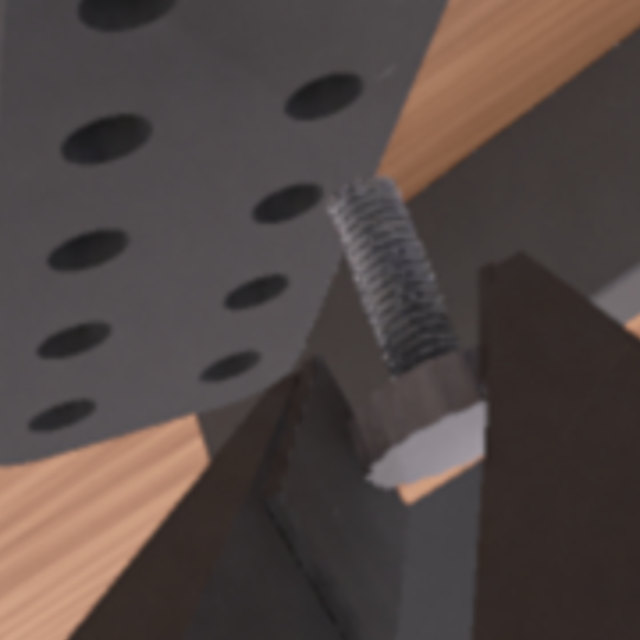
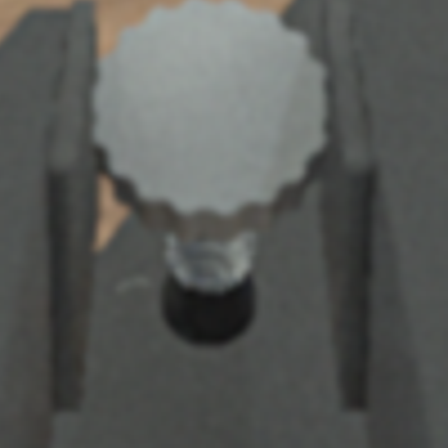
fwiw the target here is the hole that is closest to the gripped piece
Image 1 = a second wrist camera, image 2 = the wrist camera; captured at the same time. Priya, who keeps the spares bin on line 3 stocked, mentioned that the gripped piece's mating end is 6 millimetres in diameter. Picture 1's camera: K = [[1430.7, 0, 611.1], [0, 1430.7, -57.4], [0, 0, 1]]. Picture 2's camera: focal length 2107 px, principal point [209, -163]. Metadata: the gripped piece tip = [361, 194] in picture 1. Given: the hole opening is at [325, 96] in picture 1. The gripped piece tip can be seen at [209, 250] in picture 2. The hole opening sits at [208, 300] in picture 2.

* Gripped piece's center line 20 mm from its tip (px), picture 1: [449, 418]
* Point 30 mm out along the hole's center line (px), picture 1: [452, 418]
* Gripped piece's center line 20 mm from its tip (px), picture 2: [209, 116]
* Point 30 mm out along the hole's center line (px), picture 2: [208, 106]
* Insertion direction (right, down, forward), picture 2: [0.00, 0.57, 0.82]
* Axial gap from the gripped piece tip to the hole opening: 10.1 mm
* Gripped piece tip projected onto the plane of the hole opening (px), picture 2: [209, 308]
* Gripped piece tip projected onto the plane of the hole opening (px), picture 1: [321, 94]
